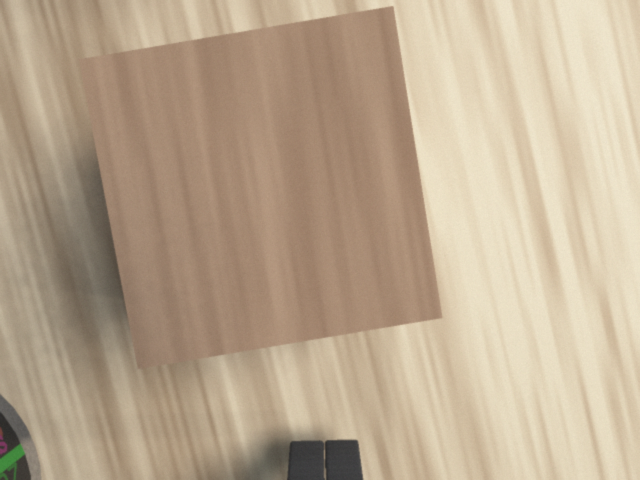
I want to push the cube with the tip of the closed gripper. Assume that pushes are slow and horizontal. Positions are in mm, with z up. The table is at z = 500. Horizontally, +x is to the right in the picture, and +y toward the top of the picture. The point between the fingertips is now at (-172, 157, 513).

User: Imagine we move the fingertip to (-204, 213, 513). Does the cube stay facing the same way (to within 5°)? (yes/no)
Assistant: no

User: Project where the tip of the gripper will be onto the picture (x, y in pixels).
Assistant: (201, 249)

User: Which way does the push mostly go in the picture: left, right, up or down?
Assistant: up
